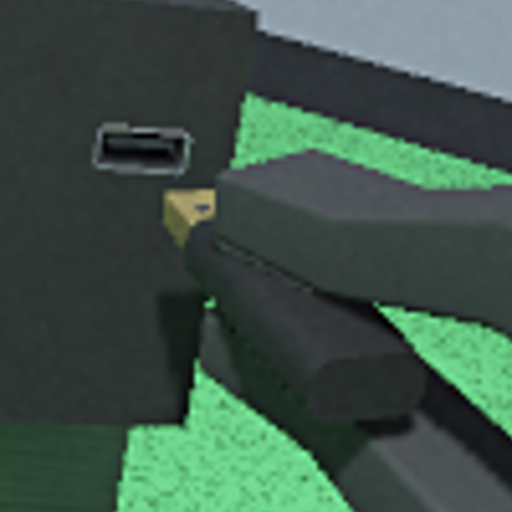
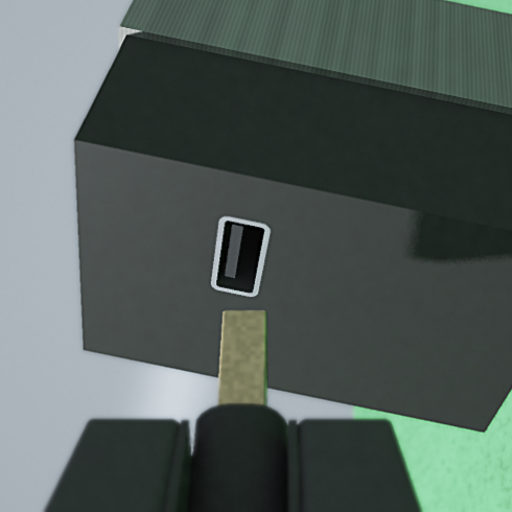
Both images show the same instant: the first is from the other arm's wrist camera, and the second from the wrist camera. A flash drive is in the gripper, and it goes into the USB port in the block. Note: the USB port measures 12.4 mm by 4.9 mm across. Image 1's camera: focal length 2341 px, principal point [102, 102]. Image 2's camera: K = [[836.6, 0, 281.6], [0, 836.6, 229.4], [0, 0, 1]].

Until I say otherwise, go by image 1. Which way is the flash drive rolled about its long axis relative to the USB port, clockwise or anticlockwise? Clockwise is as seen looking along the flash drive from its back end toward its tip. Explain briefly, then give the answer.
Across its tip, its midline runs from [162, 208] to [248, 201]
Matched to the USB port, that would run from [163, 201] to [247, 208]
So it's rolled about 8° anticlockwise
=> anticlockwise
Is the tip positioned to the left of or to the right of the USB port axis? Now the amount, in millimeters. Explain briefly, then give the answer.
Tip at [205, 204], USB port at [142, 150]
Gap along the axis ≈ 15.4 mm
Pushed straight in, it lands at [164, 174]
Its miss has a component of 22.2 px to the right
Scale that way ≈ 6.89 px/mm
Offset = 22.2 / 6.89 = 3.2 mm
=> right, 3.2 mm
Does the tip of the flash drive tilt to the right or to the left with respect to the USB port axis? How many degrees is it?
0°
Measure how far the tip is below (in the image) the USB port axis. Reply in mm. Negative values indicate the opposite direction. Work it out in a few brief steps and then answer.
Tip at [205, 204], USB port at [142, 150]
Gap along the axis ≈ 15.4 mm
Pushed straight in, it lands at [164, 174]
Its miss has a component of 26.6 px toward the bottom of the picture
Scale that way ≈ 7.06 px/mm
Offset = 26.6 / 7.06 = 3.8 mm
=> 3.8
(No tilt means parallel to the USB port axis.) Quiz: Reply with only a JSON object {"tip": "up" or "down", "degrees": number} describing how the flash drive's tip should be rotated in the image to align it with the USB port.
{"tip": "down", "degrees": 8}
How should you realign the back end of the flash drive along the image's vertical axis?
Tilt it up
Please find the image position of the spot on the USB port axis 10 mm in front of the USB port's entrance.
[168, 168]
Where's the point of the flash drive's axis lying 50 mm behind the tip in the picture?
[364, 384]
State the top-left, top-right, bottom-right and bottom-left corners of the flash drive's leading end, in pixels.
[164, 192], [249, 186], [246, 217], [161, 223]
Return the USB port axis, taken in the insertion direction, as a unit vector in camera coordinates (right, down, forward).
[-0.33, -0.23, 0.92]
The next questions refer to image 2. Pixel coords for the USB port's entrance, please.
[239, 258]
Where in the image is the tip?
[246, 344]
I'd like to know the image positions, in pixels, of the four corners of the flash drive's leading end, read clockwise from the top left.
[222, 309], [266, 309], [268, 376], [228, 376]
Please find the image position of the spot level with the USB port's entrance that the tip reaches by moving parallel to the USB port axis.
[268, 242]
